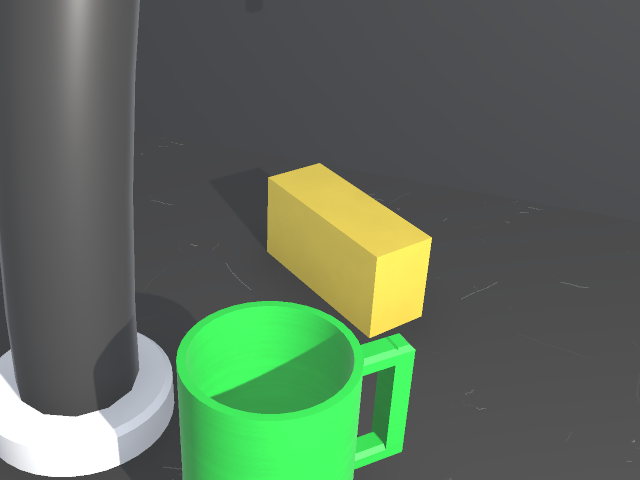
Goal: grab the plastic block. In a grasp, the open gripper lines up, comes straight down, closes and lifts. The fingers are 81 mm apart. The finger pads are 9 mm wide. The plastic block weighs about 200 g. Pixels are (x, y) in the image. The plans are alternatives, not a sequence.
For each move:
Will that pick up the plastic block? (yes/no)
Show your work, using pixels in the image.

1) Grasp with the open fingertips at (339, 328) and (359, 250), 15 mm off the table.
Way in: a finger hits the plastic block at (357, 194).
Answer: no

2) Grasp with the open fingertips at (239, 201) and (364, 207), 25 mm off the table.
Way in: clear.
The fingers overlap it by 28 mm from their tips.
They meet a corner or a slope.
That's too steep for friction to hold.
Answer: no

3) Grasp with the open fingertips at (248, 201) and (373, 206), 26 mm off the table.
Way in: clear.
The fingers overlap it by 27 mm from their tips.
They meet a corner or a slope.
That's too steep for friction to hold.
Answer: no

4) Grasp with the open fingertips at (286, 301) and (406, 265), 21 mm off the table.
Way in: clear.
The fingers overlap it by 33 mm from their tips.
Width at the pads: 38 mm
Once gripped, the pads press on it about 5° from head-on.
Weight: about 200 g
Center of mass: (343, 245), 28 mm horizontally from the middle of where it's gripped
The pads can hold that.
Answer: yes

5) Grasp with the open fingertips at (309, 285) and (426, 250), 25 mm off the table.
Way in: clear.
The fingers overlap it by 29 mm from their tips.
Width at the pads: 39 mm
Once gripped, the pads press on it about 5° from head-on.
Weight: about 200 g
Center of mass: (343, 245), 25 mm horizontally from the middle of where it's gripped
The pads can hold that.
Answer: yes
